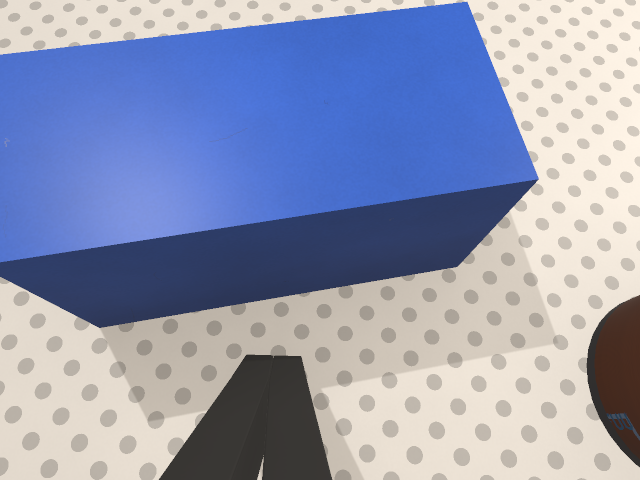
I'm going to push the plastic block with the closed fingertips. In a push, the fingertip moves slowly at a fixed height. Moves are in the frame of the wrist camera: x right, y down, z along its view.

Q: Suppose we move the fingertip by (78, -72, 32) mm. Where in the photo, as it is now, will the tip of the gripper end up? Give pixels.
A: (484, 169)

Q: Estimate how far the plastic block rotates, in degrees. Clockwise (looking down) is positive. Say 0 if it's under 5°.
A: -22

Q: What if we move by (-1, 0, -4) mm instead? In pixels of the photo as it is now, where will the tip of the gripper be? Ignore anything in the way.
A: (268, 388)

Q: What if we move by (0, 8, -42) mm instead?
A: (254, 477)
